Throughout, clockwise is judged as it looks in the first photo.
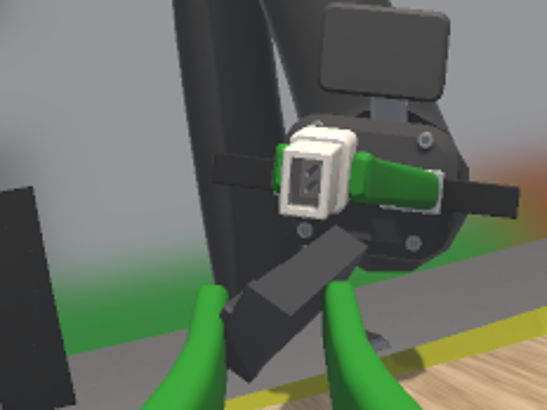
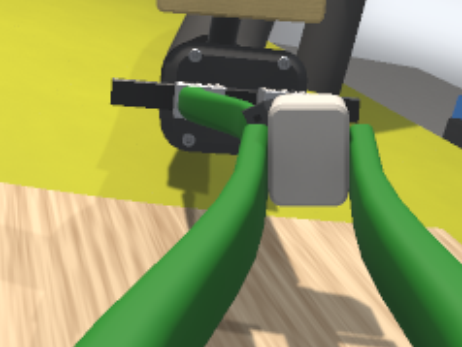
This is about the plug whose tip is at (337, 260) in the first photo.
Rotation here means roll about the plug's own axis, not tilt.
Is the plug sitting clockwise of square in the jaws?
yes
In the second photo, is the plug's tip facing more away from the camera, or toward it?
toward
